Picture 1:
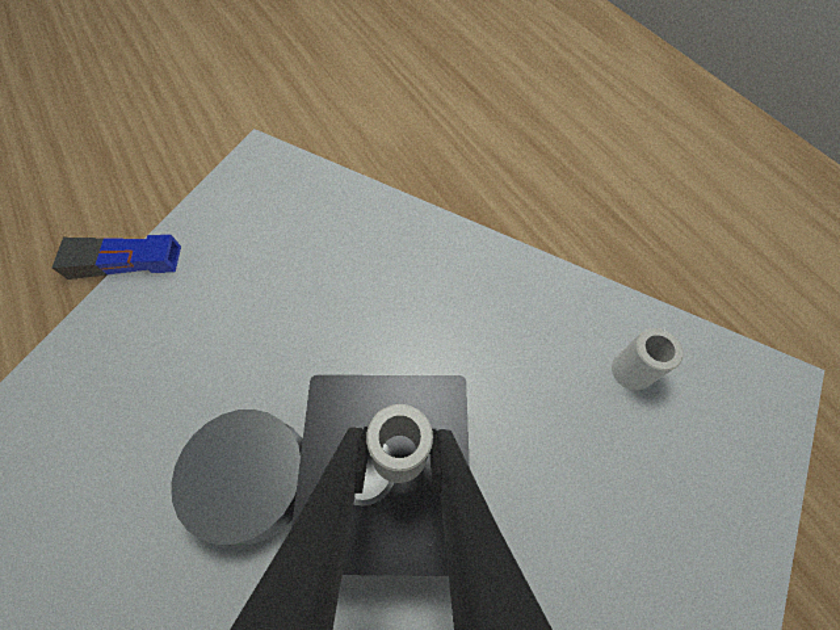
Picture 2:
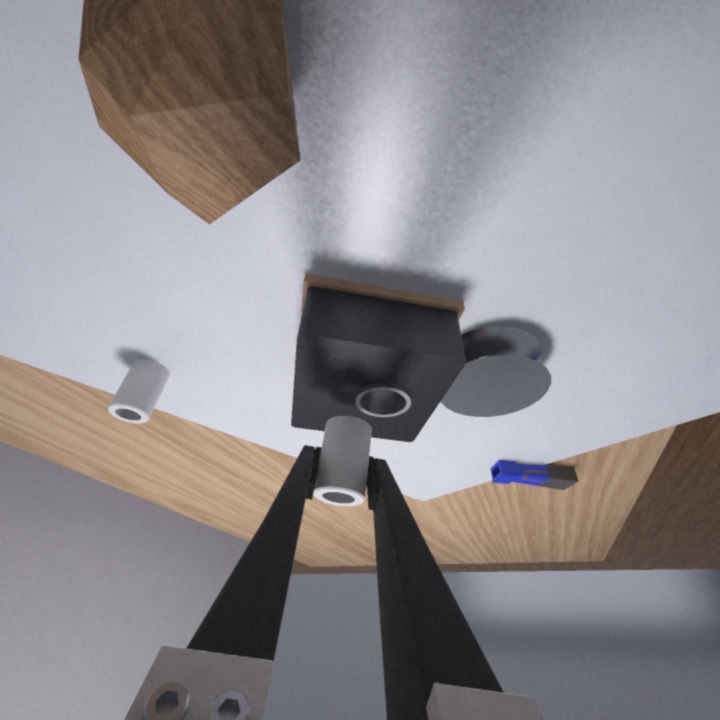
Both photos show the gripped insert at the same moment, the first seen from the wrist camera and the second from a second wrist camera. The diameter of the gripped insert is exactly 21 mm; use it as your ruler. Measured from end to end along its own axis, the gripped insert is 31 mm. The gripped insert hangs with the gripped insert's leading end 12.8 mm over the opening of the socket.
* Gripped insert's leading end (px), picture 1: (399, 453)
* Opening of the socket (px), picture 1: (363, 470)
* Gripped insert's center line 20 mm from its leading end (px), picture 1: (399, 443)
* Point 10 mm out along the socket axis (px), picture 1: (360, 466)
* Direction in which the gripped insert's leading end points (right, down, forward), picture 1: [-0.05, 0.45, 0.89]
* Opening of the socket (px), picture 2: (383, 403)
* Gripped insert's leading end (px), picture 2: (348, 427)
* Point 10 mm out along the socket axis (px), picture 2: (382, 421)
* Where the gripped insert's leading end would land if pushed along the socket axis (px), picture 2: (350, 403)
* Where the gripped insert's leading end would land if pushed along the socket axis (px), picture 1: (401, 458)
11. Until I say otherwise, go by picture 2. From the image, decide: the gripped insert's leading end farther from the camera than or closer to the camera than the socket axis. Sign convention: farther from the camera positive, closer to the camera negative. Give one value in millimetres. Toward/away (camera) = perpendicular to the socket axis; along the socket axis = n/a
2
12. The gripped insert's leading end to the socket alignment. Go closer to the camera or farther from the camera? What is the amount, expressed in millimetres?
2 mm closer
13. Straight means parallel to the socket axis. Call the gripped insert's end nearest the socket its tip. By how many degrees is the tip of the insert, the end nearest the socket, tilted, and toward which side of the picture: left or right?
4° to the right
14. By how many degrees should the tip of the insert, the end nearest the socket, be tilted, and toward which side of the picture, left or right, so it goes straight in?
4° to the left
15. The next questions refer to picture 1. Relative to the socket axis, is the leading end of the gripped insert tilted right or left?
Left
